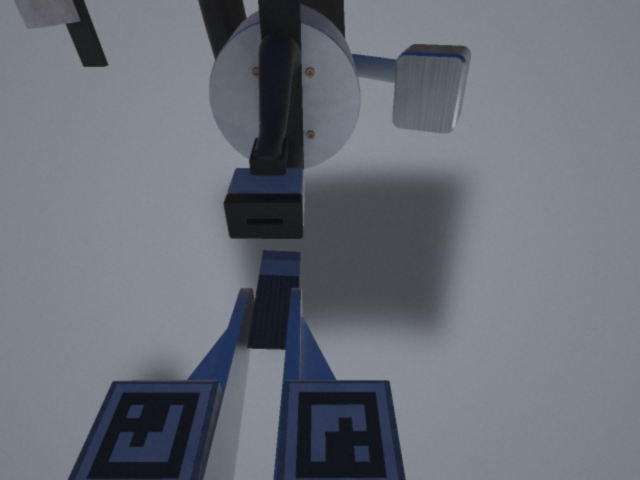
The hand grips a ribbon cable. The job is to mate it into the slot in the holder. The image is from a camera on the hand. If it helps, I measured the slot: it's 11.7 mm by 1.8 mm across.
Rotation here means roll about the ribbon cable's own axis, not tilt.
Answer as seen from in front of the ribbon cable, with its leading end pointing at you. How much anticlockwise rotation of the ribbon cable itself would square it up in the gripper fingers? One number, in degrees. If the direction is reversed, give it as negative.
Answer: -4
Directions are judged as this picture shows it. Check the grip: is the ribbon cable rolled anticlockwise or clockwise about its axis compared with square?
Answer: clockwise
